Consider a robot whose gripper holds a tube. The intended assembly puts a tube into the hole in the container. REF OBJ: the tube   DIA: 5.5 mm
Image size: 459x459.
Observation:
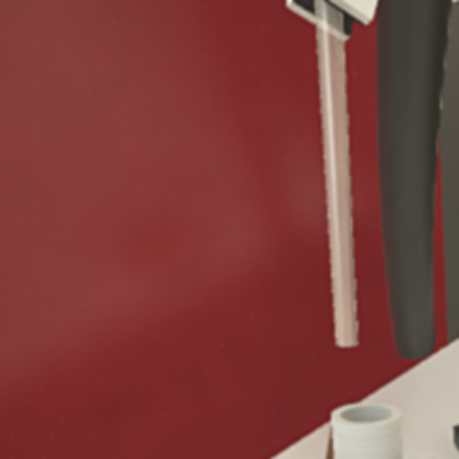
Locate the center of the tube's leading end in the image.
(346, 344)
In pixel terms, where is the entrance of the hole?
(366, 413)
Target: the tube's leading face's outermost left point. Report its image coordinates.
(336, 344)
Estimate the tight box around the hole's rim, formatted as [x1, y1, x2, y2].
[340, 405, 393, 422]
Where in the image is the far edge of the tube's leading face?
(346, 342)
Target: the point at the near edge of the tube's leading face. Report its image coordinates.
(346, 346)
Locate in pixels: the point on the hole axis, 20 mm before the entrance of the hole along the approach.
(363, 342)
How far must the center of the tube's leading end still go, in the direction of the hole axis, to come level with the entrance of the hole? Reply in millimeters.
19.8 mm
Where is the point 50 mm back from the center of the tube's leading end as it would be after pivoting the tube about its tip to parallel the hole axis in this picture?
(332, 118)
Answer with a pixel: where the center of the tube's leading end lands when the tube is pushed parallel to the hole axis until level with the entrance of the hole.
(351, 415)
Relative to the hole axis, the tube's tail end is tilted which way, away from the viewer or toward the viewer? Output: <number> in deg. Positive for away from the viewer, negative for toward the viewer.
0.0
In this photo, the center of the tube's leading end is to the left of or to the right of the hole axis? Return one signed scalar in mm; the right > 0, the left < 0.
-4.3
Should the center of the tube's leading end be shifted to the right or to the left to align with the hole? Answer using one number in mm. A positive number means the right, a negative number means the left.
4.3
